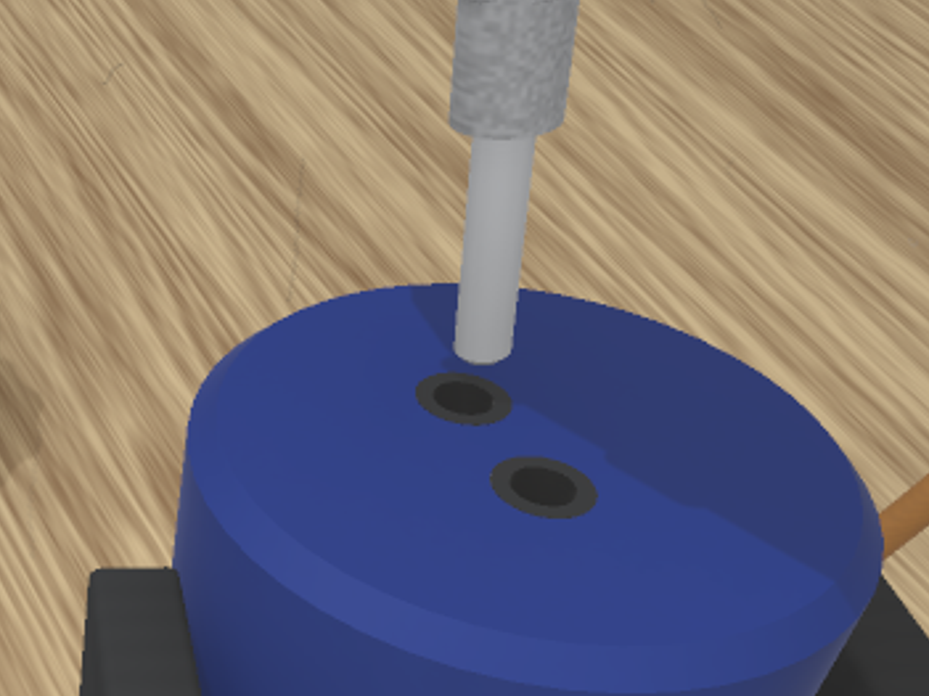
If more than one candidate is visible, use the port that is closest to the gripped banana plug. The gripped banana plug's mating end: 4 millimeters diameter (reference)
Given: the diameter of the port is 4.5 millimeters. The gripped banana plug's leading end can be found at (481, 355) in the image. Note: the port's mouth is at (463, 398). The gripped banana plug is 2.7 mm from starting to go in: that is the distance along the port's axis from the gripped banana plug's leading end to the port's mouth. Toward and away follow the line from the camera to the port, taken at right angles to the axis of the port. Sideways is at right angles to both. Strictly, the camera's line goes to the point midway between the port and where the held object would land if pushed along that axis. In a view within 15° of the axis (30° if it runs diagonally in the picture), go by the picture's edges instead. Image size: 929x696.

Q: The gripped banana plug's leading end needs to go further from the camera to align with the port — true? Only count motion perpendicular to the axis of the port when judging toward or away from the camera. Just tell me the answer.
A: No

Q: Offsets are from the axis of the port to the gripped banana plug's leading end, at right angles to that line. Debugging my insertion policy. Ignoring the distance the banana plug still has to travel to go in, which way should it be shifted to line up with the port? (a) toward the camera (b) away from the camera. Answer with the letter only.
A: a

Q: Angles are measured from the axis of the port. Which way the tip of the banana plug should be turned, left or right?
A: It should be turned to the left.

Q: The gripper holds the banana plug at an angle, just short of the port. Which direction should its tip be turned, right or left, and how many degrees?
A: Left, 8 degrees

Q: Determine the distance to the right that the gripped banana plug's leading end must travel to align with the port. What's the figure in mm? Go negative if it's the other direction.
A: 0

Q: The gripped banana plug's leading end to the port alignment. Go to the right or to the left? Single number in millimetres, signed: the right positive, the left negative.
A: 0

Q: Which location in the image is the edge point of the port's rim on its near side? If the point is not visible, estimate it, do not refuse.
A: (458, 414)

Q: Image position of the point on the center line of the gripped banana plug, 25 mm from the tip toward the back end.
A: (516, 10)

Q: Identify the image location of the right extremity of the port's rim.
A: (494, 404)

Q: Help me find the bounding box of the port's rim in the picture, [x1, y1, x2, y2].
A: [432, 382, 494, 415]

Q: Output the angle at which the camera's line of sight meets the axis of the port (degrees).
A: 58°

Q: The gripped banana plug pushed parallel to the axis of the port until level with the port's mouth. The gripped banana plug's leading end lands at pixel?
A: (473, 386)
